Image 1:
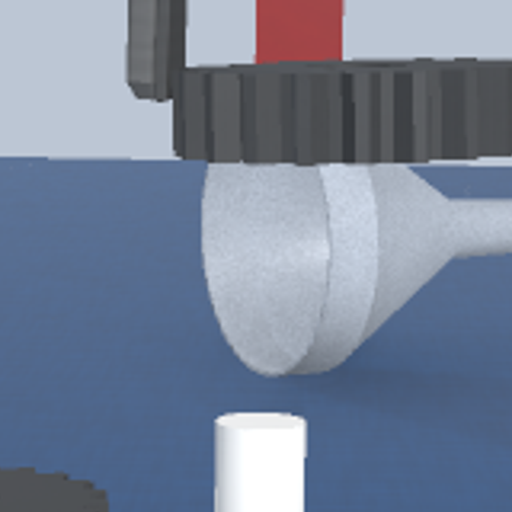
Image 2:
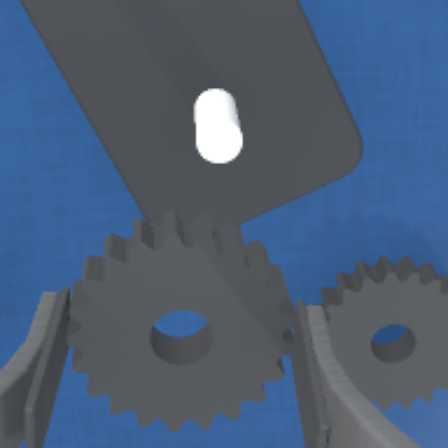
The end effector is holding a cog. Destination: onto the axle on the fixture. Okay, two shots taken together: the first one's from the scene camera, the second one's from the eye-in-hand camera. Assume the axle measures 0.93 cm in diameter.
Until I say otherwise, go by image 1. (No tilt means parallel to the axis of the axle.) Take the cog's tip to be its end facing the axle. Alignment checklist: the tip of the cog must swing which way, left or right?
left

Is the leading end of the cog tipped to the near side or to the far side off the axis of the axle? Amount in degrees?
near side, 1.0 deg

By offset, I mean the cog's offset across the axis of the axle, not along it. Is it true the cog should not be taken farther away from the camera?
Yes
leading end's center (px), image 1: (357, 150)
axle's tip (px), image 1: (260, 421)
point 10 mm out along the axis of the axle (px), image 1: (262, 325)
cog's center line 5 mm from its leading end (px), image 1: (356, 105)
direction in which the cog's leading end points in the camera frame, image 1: [0.02, 0.99, 0.17]
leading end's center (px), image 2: (179, 310)
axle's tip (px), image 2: (219, 141)
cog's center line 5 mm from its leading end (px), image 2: (180, 325)
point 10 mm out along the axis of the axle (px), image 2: (221, 158)
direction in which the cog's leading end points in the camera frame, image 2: [-0.01, -0.41, 0.91]
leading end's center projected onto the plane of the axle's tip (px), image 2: (179, 250)
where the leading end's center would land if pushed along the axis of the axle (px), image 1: (351, 380)
